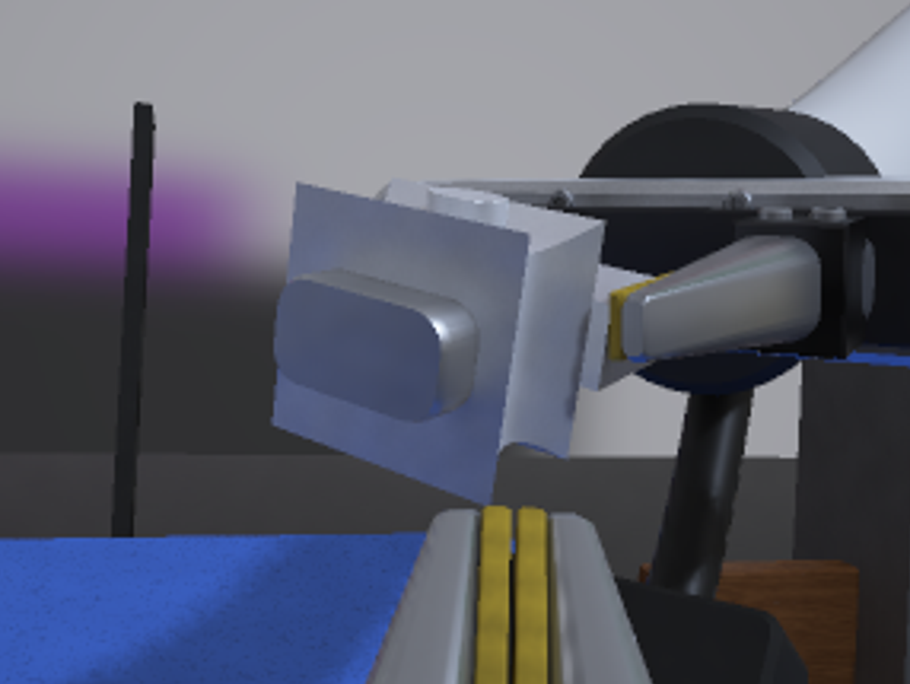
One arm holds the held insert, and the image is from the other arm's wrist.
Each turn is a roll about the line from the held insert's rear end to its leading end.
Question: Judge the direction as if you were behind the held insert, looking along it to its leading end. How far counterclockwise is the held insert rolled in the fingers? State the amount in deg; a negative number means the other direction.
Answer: 10
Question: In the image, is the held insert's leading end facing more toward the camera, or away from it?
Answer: toward
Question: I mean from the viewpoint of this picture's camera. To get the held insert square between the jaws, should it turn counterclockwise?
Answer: yes
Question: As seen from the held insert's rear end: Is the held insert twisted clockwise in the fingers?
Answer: no
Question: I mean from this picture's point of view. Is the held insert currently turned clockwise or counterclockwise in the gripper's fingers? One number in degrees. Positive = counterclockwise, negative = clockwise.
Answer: -10
